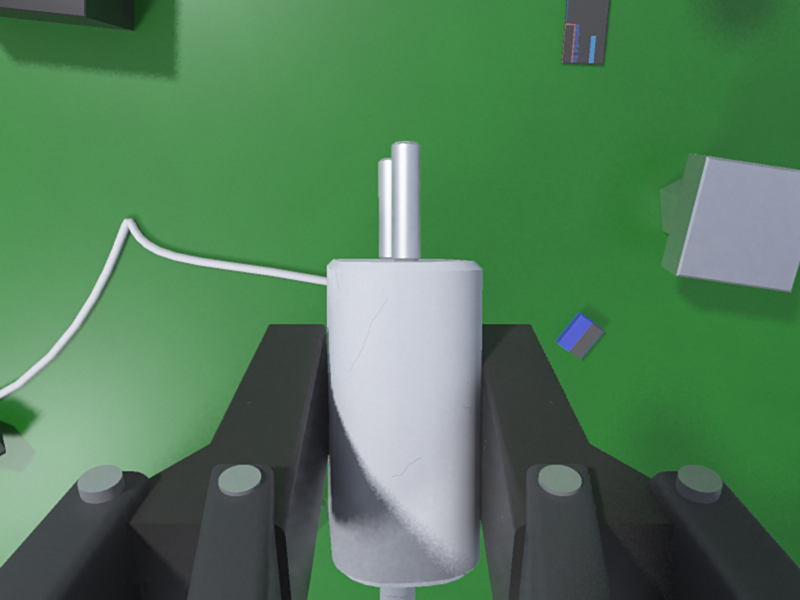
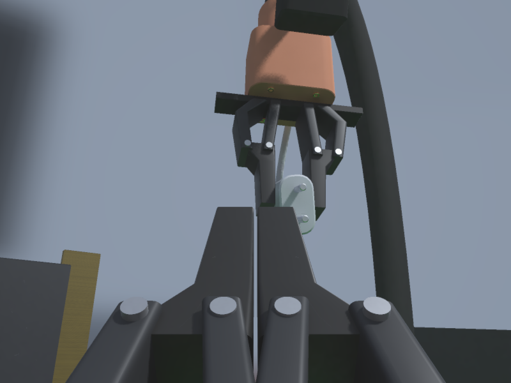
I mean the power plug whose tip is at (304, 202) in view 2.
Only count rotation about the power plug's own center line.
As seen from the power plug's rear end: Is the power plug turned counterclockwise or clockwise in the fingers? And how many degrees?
7° clockwise

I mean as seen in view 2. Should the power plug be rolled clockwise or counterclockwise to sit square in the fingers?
clockwise

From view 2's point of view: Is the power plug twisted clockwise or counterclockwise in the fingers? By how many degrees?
7° counterclockwise
